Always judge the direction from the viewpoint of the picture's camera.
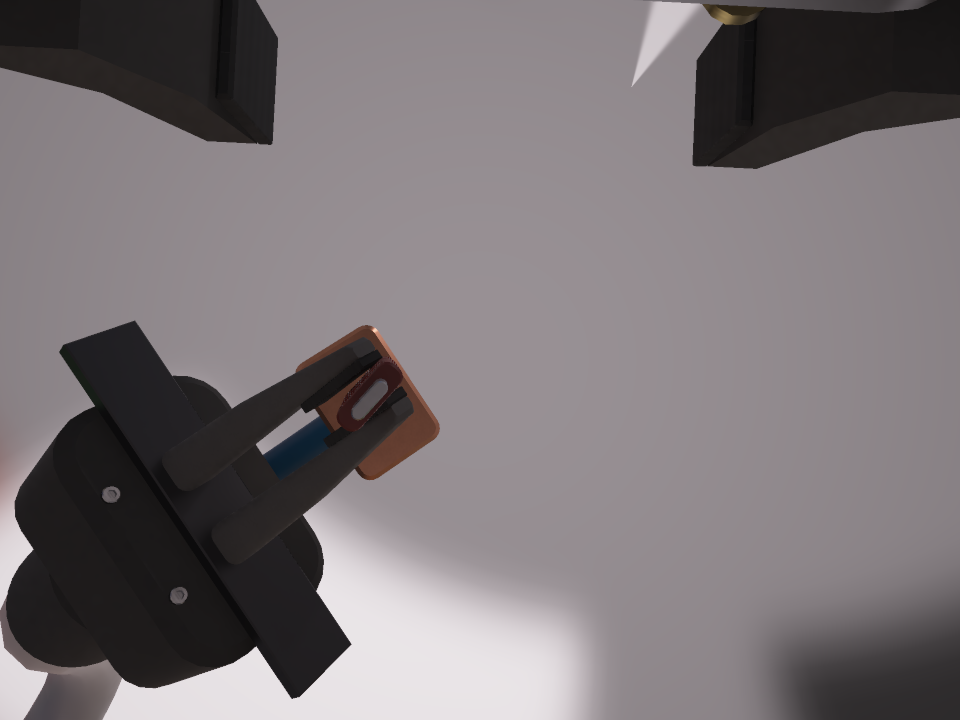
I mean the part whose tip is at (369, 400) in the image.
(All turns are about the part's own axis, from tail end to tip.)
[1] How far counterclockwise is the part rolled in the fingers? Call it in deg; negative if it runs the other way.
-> 15
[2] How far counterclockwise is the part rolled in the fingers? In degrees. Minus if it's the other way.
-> 15
